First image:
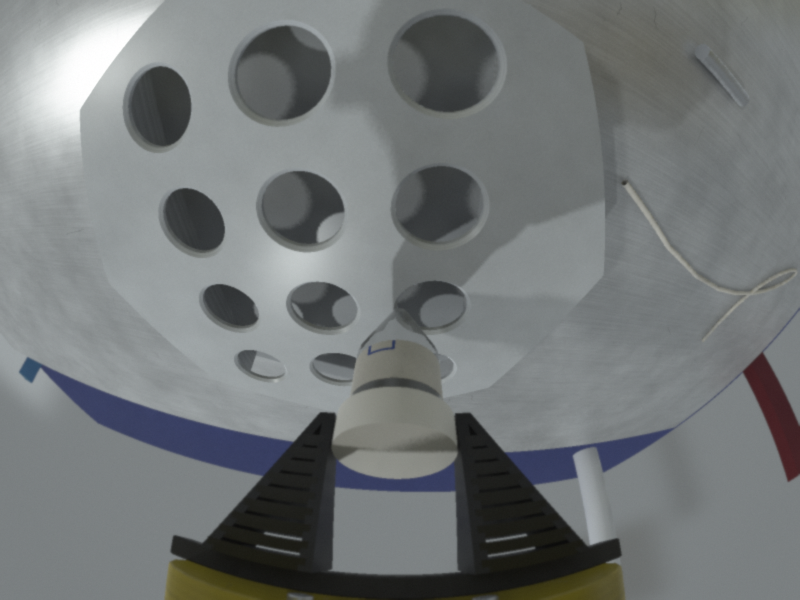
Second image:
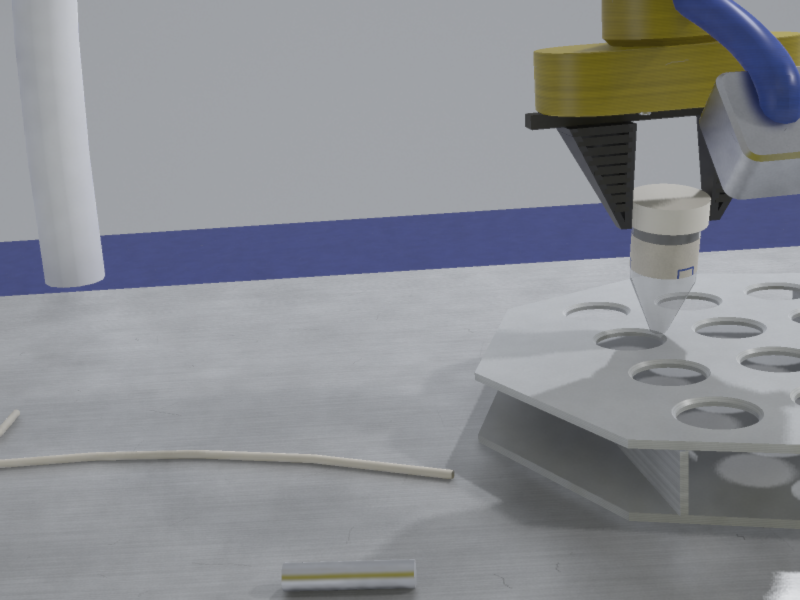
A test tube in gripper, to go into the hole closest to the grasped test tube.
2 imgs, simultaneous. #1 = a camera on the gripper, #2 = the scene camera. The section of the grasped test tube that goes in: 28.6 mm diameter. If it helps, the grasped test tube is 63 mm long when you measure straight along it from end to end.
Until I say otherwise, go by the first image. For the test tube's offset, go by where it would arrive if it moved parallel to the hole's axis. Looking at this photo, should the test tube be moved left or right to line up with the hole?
It should be moved right.

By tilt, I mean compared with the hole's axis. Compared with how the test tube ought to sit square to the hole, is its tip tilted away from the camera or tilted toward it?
Away from the camera
